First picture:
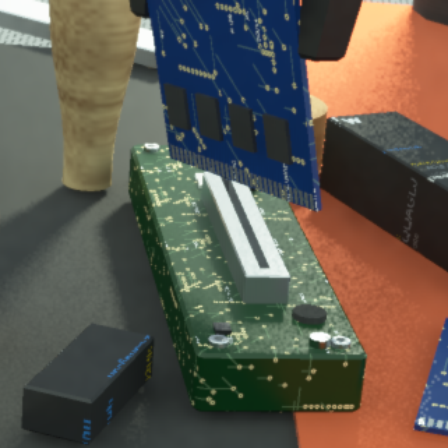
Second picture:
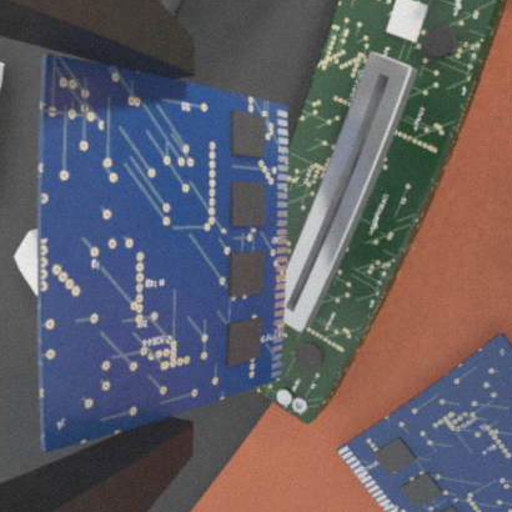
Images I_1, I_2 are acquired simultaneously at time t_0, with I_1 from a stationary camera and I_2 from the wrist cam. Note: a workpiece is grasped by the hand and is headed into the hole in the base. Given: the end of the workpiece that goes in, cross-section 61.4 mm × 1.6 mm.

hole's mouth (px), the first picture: (243, 220)
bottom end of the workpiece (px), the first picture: (242, 183)
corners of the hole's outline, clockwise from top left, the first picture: (220, 177), (229, 177), (270, 268), (259, 268)
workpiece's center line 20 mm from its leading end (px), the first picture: (231, 102)
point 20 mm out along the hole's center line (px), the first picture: (251, 142)
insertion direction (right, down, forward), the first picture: [-0.08, 0.89, 0.46]
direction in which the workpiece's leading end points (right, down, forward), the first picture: [0.12, 0.89, 0.45]
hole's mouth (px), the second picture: (336, 199)
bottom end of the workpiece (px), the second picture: (284, 243)
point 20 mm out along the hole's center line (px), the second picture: (304, 209)
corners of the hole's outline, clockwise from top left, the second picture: (379, 74), (389, 78), (293, 311), (285, 306)
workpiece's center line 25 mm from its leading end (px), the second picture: (209, 249)
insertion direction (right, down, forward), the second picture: [0.62, -0.12, 0.77]
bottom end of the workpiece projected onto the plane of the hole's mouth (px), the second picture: (307, 234)
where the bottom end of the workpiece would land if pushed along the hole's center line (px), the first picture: (237, 236)
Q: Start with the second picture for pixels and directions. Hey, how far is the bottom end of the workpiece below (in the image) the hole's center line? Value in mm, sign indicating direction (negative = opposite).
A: 5
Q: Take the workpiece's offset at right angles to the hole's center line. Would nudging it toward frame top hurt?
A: No
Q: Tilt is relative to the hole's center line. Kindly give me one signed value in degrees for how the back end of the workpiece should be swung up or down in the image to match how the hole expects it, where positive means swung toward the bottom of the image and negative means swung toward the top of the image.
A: +10°
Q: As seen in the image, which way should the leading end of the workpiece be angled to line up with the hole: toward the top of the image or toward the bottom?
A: top
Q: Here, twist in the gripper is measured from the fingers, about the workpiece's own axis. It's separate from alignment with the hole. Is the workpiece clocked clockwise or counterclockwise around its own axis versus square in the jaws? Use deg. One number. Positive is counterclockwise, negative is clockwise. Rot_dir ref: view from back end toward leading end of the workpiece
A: -1
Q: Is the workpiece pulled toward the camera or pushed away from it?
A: pushed
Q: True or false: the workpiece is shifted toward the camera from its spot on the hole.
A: False
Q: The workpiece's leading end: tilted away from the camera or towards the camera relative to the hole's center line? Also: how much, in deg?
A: 7° towards
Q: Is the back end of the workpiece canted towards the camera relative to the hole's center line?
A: no
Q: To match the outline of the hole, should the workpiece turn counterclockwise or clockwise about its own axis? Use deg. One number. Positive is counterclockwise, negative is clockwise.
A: -26
